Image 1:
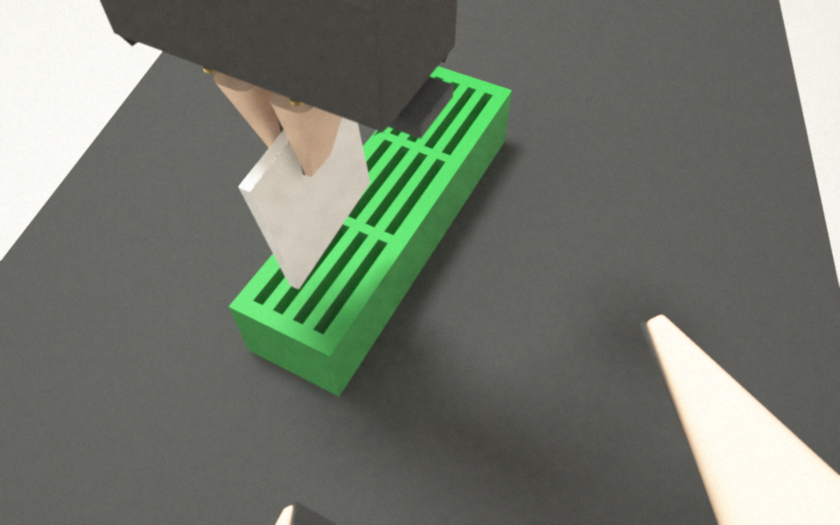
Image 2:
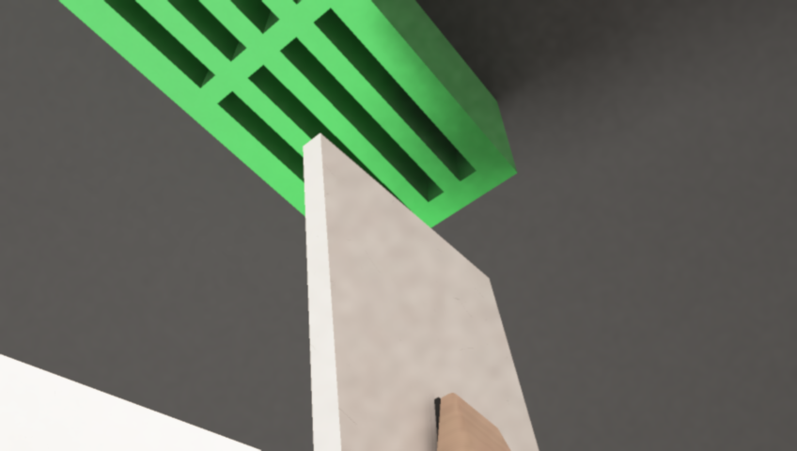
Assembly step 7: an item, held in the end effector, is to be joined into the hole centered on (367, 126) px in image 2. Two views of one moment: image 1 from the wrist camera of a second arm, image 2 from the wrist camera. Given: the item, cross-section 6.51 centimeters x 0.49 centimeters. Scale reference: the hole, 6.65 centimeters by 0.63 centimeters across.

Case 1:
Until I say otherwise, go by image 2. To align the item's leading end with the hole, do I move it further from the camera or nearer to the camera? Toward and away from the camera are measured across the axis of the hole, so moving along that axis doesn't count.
further
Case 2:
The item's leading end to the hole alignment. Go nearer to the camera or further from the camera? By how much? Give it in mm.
1.8 mm further
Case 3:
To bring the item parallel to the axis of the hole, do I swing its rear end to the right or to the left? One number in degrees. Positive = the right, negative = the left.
-6
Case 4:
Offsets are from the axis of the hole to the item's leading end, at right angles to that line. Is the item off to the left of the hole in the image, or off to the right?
It's off to the right.
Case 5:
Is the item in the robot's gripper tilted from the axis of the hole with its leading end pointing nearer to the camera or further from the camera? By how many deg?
6° nearer
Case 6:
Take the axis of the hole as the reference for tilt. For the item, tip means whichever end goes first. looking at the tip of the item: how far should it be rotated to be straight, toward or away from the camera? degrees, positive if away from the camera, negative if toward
+6°
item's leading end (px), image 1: [331, 232]
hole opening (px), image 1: [332, 275]
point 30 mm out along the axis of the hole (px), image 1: [325, 240]
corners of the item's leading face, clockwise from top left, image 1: [361, 179], [370, 183], [298, 289], [289, 285]
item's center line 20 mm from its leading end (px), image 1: [323, 208]
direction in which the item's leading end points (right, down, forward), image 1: [0.05, 0.49, 0.87]
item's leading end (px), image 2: [406, 219]
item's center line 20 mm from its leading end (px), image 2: [418, 281]
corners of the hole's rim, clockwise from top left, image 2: [279, 50], [296, 36], [444, 192], [428, 202]
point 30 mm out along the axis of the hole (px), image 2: [366, 184]
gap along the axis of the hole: 47.3 mm
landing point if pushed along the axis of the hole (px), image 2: [401, 120]
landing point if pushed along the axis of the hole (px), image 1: [341, 288]
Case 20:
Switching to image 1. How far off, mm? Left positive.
-3.5 mm
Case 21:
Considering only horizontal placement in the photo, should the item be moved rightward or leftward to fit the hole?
It should be moved leftward.
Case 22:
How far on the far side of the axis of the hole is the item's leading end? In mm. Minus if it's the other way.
-9.4
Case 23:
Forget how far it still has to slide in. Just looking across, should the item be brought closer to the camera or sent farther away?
farther away
